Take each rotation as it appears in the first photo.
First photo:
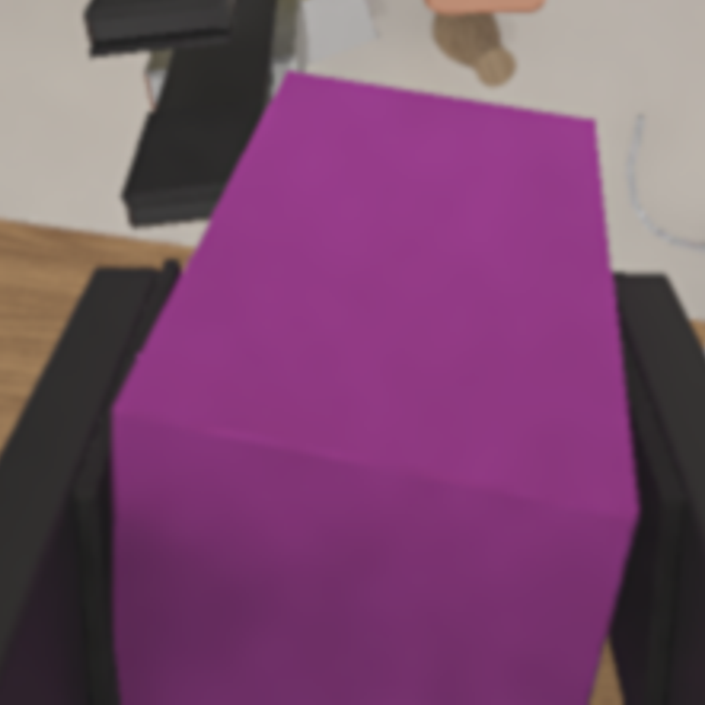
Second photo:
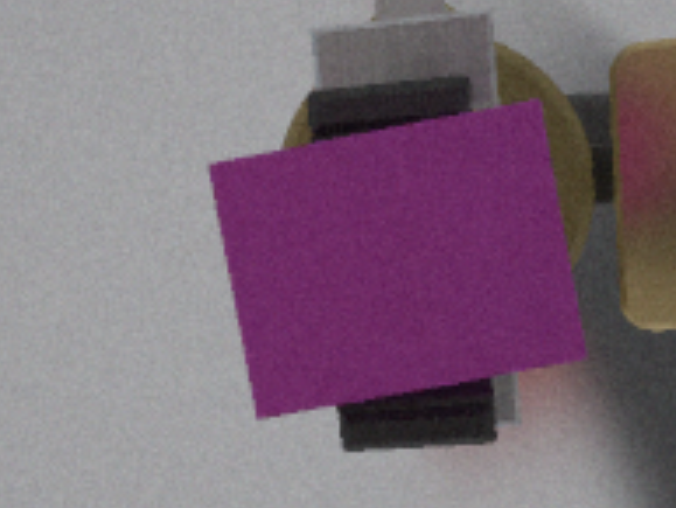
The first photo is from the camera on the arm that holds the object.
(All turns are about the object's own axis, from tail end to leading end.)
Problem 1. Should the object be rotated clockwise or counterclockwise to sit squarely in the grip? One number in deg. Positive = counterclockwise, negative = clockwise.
5
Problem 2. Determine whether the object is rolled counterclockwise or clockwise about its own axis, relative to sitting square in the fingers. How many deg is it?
Clockwise, 5°
